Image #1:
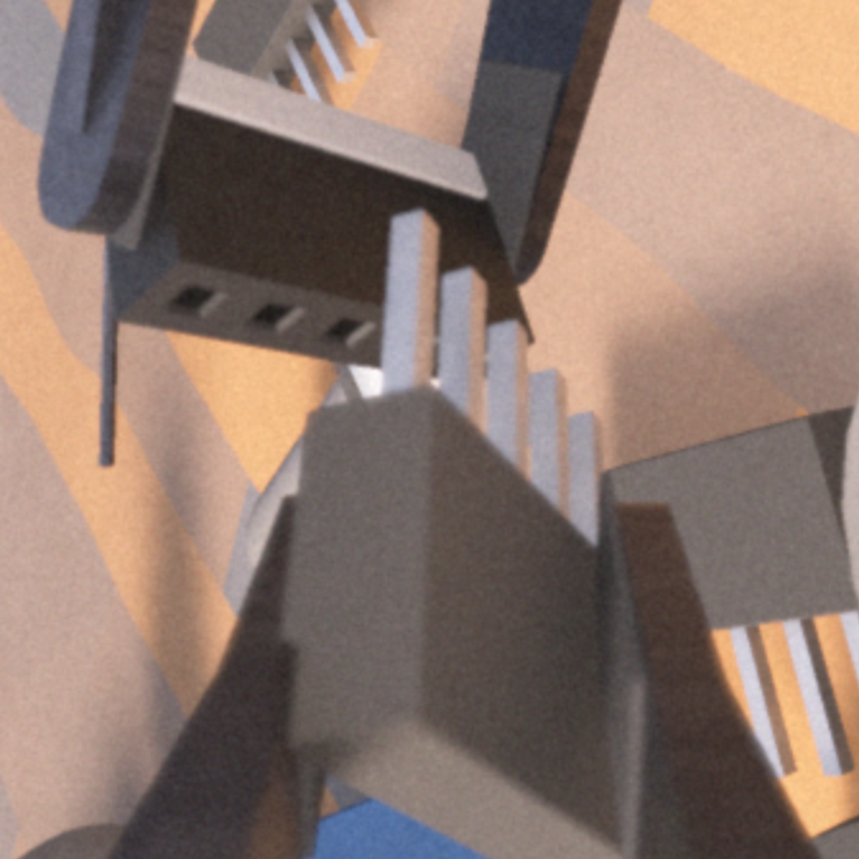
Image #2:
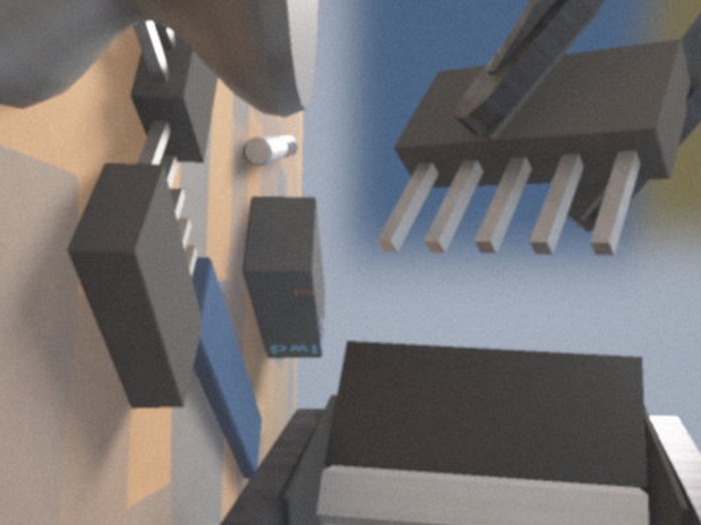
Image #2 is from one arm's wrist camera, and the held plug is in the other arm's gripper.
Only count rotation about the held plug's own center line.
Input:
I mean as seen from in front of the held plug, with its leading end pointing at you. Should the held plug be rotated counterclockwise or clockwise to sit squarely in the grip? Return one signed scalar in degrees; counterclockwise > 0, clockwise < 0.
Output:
26

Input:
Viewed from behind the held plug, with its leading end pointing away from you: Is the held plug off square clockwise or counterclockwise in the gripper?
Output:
Counterclockwise
